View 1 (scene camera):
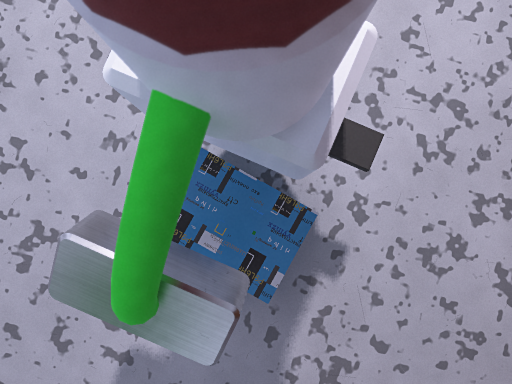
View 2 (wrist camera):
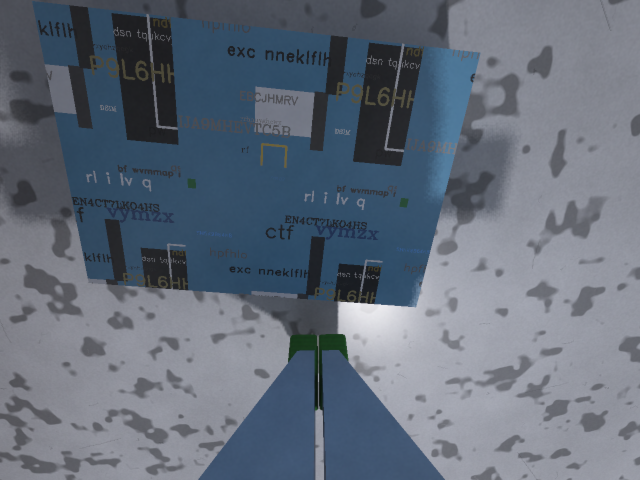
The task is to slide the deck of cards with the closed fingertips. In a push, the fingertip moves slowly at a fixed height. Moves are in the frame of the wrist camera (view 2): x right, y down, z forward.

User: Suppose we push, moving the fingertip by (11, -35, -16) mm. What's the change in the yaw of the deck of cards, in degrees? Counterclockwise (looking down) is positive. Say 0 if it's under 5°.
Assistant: 20
